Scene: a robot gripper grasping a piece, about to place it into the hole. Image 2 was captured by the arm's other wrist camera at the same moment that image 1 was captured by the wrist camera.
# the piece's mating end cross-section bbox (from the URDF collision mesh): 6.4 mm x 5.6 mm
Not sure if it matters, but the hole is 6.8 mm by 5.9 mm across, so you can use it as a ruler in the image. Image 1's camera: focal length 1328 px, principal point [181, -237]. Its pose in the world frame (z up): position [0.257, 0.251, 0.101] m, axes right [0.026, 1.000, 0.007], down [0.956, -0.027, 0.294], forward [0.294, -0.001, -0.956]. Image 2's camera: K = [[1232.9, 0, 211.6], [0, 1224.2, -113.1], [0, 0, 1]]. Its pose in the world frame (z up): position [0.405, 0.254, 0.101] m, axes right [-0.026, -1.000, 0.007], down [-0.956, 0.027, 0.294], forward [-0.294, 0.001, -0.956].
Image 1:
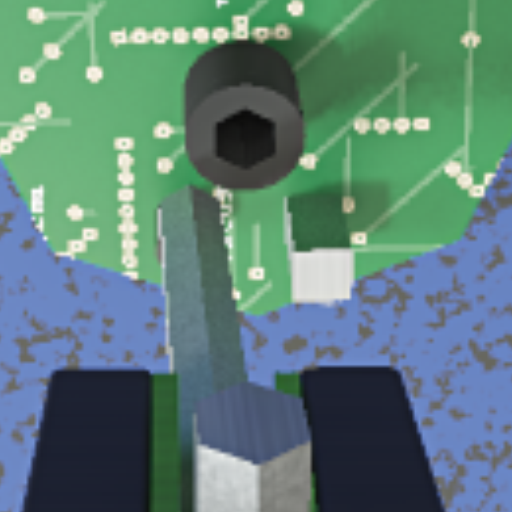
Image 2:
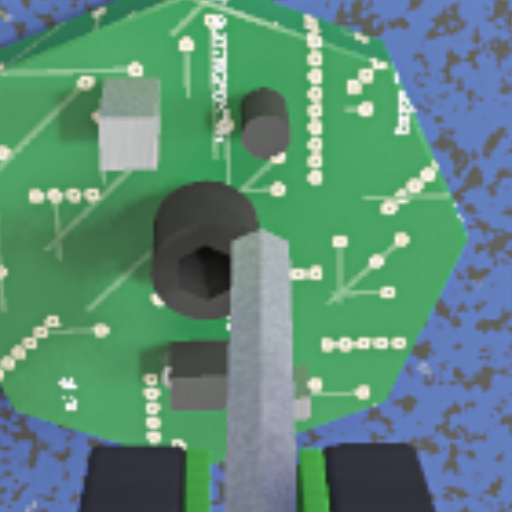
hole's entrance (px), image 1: [245, 139]
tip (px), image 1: [189, 213]
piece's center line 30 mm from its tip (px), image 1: [213, 429]
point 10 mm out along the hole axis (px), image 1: [251, 203]
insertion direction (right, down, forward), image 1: [-0.01, -0.29, 0.96]
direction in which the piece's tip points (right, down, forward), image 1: [-0.05, -0.18, 0.98]
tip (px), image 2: [260, 252]
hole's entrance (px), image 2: [206, 273]
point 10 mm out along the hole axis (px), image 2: [207, 334]
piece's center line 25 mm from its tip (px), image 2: [260, 459]
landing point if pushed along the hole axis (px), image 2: [258, 228]
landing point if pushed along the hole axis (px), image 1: [188, 187]

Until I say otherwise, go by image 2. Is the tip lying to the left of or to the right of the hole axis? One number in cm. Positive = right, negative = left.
0.56

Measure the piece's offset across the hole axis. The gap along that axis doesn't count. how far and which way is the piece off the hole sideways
5.6 mm right

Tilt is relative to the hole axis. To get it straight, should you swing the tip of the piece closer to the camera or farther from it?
farther

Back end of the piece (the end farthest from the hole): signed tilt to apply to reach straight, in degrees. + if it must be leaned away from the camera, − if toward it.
-6°

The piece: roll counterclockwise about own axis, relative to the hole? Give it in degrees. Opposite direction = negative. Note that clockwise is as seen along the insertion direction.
-2

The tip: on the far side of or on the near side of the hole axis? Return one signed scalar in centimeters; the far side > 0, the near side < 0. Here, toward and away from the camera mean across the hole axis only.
-0.50

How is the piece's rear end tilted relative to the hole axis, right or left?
left

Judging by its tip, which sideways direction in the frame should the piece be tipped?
Left
